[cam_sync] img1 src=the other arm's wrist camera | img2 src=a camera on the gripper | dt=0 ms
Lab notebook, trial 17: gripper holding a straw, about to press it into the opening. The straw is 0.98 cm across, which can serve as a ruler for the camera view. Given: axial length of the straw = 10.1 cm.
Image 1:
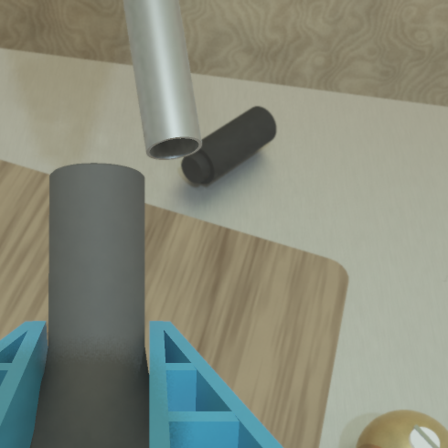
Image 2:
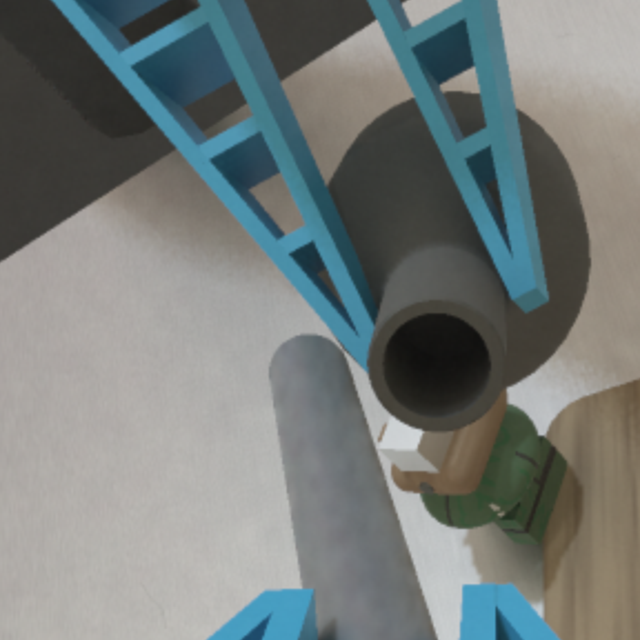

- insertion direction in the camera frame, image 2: [-0.02, -0.39, 0.92]

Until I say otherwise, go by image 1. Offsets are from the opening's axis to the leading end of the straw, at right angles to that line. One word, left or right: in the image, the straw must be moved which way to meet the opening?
left

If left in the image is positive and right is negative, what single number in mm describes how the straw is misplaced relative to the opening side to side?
-13.6 mm
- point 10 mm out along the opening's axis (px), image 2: [433, 388]
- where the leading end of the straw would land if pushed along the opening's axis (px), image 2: [311, 367]

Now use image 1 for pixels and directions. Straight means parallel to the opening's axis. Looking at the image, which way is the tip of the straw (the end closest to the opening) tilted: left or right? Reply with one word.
right

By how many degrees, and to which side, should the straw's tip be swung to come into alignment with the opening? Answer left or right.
8 degrees, left

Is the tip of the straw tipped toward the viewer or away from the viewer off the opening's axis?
toward
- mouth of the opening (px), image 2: [436, 366]
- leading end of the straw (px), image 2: [309, 373]
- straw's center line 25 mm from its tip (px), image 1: [153, 14]
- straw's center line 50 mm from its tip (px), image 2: [341, 509]
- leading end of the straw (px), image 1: [174, 148]
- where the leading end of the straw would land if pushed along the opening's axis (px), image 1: [174, 164]
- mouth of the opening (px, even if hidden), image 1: [97, 176]

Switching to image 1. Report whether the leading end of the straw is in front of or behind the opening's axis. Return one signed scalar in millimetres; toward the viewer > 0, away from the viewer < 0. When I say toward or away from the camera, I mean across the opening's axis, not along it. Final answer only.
7.4

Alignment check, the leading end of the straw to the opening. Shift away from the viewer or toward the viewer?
away

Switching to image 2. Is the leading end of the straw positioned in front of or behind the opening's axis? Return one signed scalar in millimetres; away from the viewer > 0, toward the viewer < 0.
4.3
